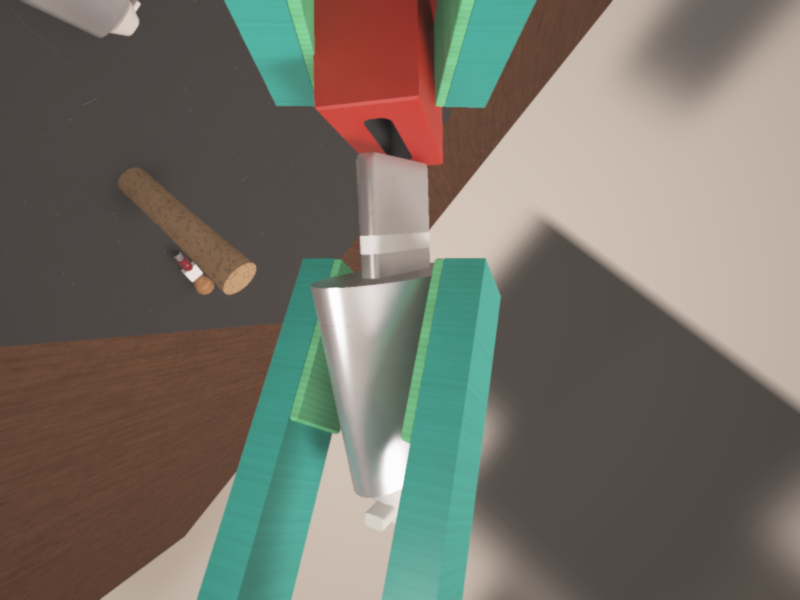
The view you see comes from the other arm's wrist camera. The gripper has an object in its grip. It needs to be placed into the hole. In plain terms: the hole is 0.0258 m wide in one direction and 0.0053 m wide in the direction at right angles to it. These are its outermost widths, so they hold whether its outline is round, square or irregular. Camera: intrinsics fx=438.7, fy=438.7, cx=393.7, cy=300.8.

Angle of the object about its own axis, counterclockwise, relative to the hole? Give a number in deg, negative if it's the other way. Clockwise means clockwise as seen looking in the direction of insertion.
19
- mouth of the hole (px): (390, 142)
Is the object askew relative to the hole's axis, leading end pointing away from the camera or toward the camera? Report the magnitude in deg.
toward, 8 degrees
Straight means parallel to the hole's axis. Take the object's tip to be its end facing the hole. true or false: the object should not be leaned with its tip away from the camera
false
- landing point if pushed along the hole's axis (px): (394, 151)
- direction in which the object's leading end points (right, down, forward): [-0.04, -0.99, -0.16]
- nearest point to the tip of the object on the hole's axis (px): (390, 151)
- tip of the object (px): (394, 159)
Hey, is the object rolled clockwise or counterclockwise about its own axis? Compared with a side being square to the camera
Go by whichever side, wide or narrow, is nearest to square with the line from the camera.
counterclockwise
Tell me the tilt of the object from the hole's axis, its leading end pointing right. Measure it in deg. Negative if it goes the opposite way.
-1
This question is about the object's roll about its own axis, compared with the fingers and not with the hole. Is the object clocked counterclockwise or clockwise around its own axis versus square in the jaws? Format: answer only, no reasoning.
counterclockwise
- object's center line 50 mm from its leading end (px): (403, 379)
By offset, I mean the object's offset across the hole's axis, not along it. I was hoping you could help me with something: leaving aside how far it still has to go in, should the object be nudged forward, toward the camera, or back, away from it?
forward
